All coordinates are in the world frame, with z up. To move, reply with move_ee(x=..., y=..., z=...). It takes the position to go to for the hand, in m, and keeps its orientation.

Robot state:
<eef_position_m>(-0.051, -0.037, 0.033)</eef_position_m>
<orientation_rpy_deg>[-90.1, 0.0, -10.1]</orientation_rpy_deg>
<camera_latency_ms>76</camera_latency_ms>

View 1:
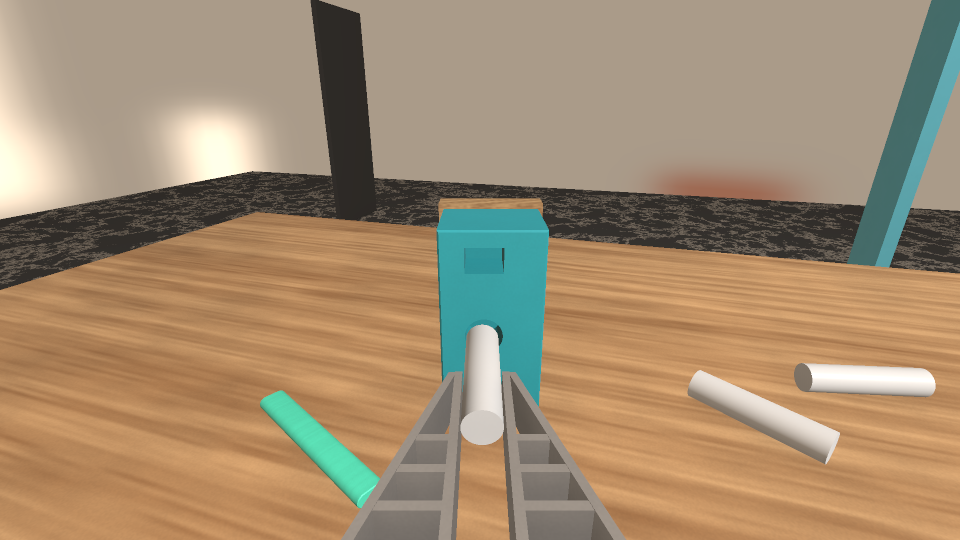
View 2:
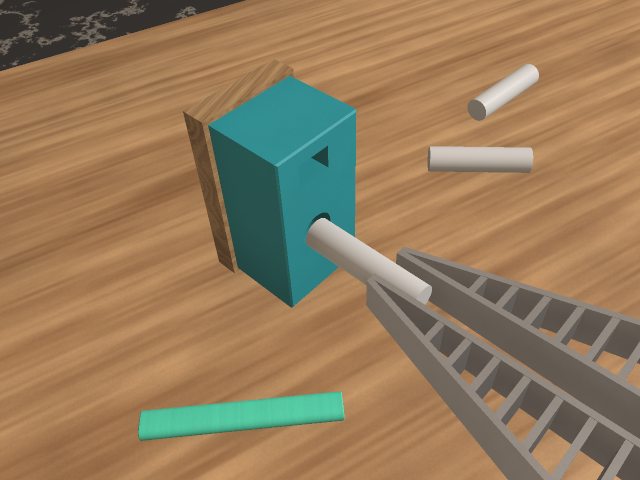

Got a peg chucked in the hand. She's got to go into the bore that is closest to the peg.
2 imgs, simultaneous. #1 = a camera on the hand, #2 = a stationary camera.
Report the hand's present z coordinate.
0.033

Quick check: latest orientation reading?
[-90.1, 0.0, -10.1]
